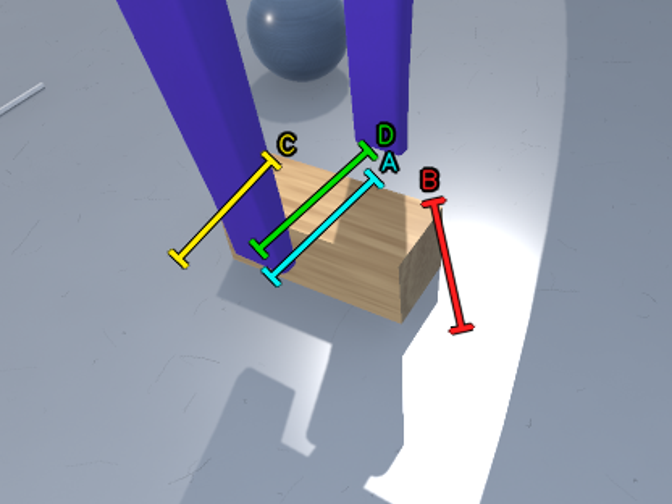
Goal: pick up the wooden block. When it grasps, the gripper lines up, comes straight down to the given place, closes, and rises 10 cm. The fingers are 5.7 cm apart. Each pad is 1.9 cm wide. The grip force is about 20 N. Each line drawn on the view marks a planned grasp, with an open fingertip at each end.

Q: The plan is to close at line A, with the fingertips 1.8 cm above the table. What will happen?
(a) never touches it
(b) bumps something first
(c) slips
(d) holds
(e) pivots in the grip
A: d
